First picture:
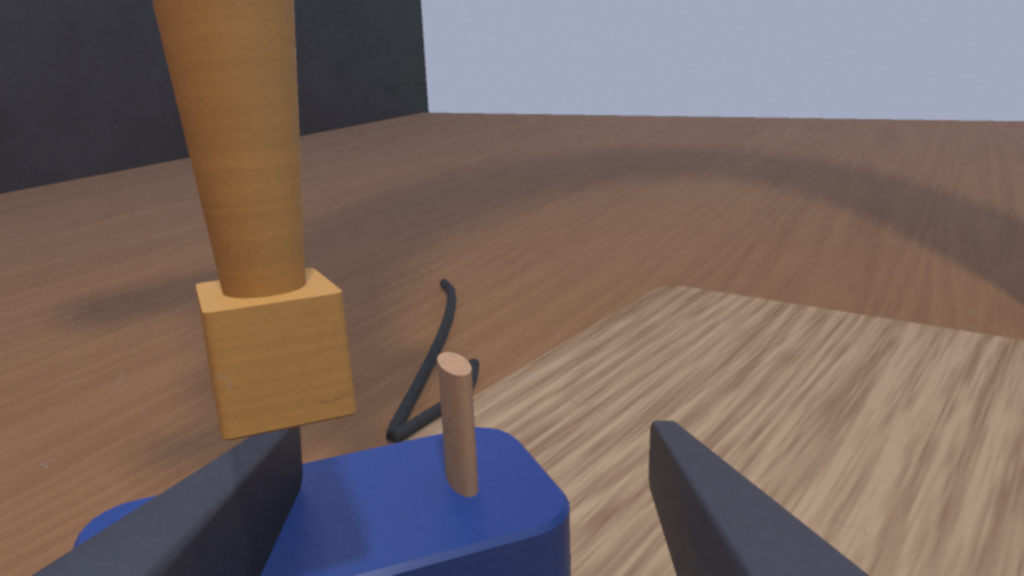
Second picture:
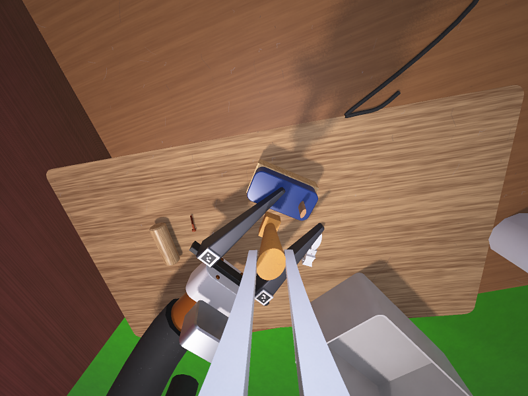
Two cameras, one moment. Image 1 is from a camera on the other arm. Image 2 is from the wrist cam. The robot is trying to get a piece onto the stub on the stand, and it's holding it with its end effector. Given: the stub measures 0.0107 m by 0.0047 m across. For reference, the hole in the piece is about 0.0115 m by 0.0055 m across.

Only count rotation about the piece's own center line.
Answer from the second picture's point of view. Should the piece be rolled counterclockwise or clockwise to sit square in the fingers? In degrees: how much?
counterclockwise, 22°

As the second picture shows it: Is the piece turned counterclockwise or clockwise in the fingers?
clockwise
